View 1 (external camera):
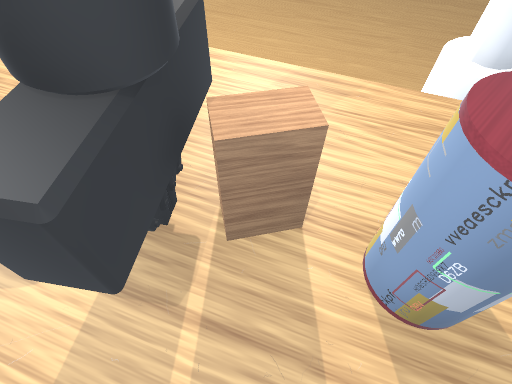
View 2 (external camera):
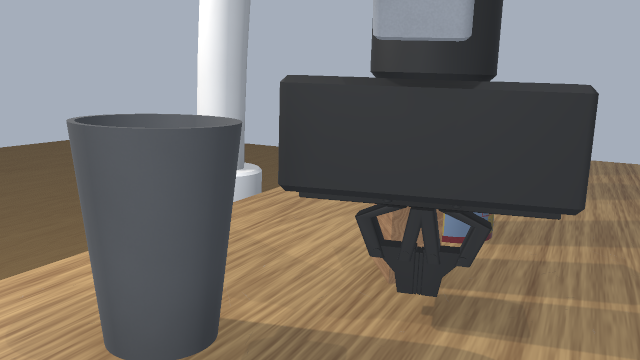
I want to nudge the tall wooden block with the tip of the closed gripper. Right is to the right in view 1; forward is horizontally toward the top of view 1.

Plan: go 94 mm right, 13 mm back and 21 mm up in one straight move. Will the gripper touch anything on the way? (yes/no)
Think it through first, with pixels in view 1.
Path of the gripper's tip: (164, 210) to (308, 210)
Height above the table: 11 mm to 32 mm
After 13 mm, the body of the gripper hits the tall wooden block at (211, 131).
Answer: yes
